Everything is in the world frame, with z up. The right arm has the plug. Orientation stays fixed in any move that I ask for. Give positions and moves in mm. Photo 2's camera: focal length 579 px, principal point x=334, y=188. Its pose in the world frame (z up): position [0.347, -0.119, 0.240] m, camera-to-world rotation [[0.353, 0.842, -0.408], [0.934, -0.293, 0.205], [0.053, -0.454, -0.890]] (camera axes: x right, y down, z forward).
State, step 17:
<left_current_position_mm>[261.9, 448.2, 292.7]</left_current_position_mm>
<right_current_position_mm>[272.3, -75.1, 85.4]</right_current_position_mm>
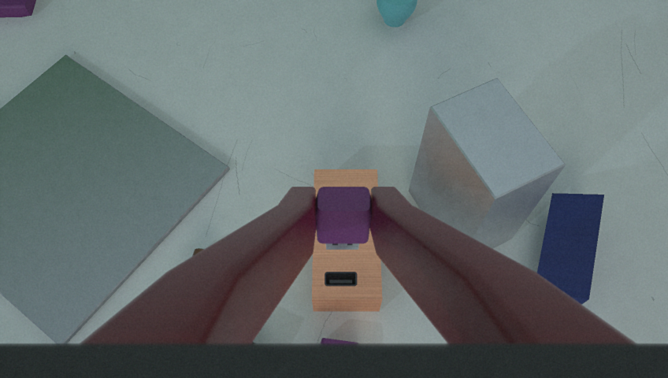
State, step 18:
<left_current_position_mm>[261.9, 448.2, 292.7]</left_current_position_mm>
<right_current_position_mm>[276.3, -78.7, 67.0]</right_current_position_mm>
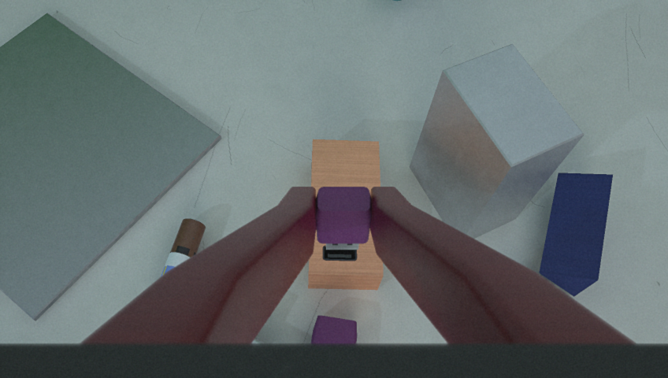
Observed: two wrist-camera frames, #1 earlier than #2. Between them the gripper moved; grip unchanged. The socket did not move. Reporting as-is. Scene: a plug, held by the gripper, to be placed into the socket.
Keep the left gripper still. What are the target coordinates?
[261.9, 448.2, 292.7]
